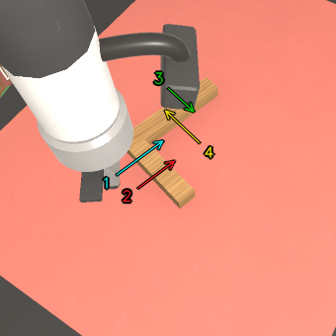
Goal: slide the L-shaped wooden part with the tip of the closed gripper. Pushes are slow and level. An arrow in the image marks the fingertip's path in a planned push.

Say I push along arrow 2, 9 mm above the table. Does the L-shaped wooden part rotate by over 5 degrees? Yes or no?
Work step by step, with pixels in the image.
The push goes from (138, 188) to (174, 161).
In the image, it goes mostly right.
The center of mass is at (167, 137).
The push's line passes below the center of mass.
Pushing right, below the center of mass, turns it counterclockwise.
Answer: Yes
